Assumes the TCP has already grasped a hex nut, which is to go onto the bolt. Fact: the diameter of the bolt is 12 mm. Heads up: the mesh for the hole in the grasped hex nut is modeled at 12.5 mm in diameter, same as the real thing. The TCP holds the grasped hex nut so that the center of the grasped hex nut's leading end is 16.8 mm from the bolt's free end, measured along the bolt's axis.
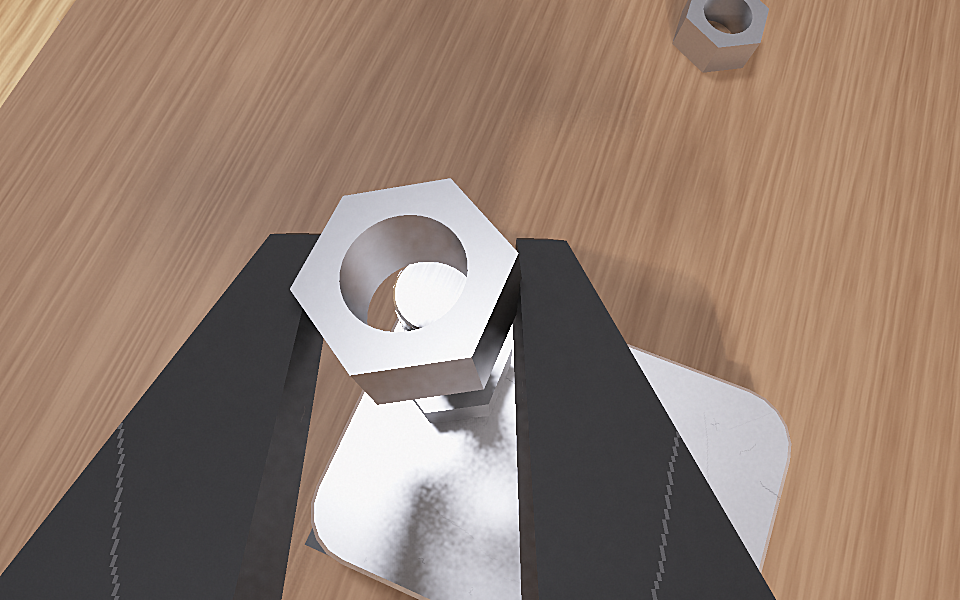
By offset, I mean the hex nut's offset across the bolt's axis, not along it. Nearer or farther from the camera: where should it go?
farther
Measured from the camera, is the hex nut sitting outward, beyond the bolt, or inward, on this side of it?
Inward
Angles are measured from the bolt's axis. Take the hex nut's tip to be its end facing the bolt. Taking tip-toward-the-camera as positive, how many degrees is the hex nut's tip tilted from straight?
5 degrees
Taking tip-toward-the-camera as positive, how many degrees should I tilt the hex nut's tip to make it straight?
-5 degrees
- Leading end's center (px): (423, 313)
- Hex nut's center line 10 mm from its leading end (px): (403, 272)
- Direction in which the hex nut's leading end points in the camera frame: [0.11, 0.41, 0.91]
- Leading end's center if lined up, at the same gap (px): (421, 237)
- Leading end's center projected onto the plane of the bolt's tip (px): (436, 356)
